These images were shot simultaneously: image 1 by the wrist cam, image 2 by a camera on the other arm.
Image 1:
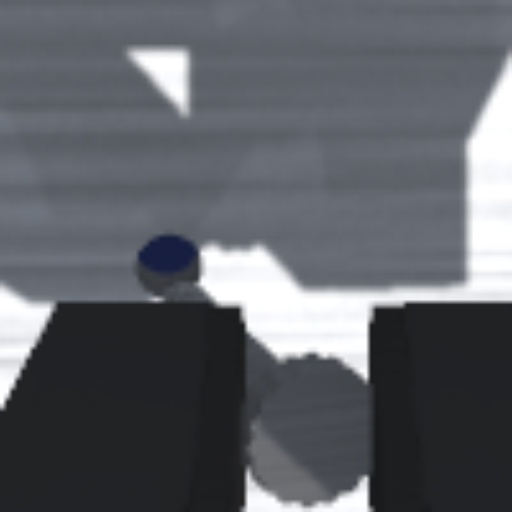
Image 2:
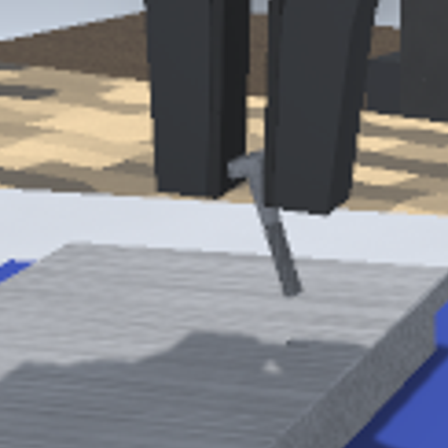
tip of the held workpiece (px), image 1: (182, 306)
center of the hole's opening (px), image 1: (169, 266)
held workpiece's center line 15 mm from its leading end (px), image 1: (279, 400)
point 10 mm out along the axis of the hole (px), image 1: (175, 324)
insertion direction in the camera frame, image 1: [-0.08, -0.15, 0.99]
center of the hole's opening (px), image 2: (299, 342)
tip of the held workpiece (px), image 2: (294, 294)
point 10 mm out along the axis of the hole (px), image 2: (296, 274)
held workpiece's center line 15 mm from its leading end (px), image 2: (262, 191)
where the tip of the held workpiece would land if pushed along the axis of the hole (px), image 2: (295, 342)
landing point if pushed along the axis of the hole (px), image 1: (177, 266)
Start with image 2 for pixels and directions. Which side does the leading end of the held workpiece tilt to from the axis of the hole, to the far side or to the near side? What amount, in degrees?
6° to the near side
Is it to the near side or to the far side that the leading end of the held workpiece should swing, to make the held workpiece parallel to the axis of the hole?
far side
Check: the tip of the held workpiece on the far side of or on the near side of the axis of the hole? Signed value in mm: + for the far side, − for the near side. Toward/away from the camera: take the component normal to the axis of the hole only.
0.2
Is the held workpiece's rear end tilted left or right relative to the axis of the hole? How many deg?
15° left
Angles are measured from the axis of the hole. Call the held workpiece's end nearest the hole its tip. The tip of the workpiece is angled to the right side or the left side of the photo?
It is angled to the right side.
